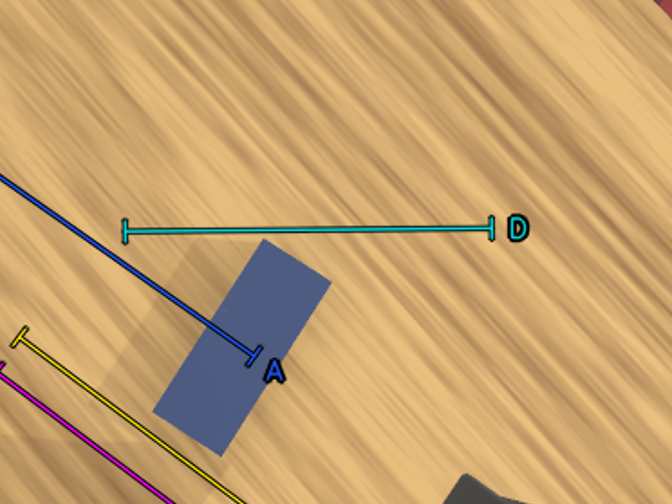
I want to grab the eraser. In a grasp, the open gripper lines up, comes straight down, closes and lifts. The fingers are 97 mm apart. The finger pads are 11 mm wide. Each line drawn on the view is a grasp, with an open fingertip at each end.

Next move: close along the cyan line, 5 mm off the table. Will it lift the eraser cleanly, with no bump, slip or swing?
No
